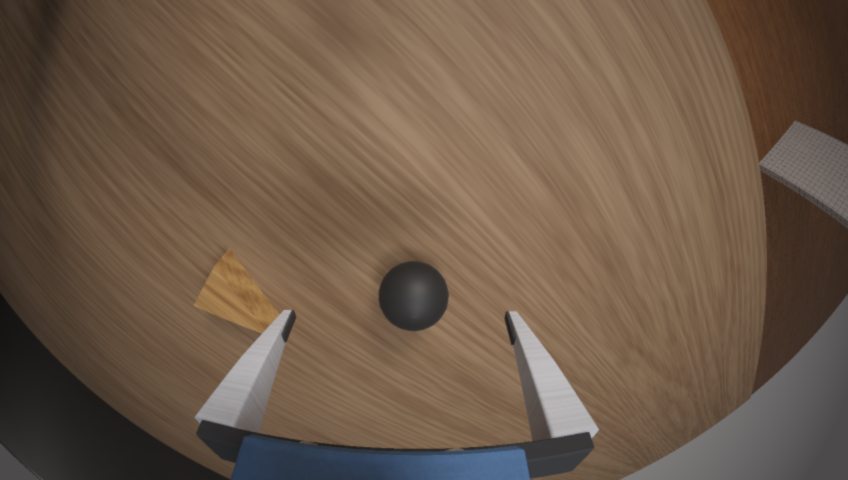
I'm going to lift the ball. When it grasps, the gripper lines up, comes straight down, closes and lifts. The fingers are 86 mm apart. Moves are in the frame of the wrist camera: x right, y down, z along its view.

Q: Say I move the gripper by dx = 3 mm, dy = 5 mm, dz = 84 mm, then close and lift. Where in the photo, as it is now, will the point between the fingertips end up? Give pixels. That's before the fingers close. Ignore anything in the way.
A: (412, 293)

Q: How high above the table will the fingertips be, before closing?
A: 29 mm

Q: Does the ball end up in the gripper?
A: Yes

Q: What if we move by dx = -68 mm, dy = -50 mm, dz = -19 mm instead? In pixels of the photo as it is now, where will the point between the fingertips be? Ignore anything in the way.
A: (220, 189)

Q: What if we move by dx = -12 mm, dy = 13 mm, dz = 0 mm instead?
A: (369, 346)
